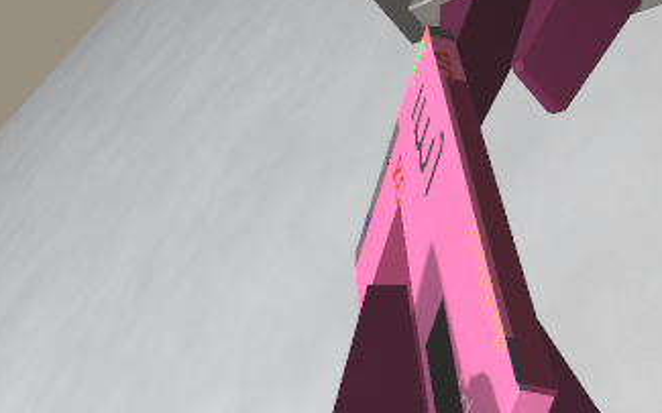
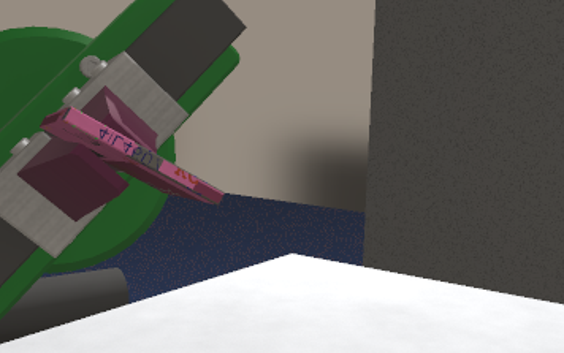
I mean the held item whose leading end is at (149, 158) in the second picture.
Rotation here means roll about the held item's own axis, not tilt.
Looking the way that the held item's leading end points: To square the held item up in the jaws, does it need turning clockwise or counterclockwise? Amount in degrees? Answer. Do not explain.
14 deg counterclockwise
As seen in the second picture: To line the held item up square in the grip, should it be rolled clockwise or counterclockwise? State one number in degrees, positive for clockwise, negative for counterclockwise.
+14
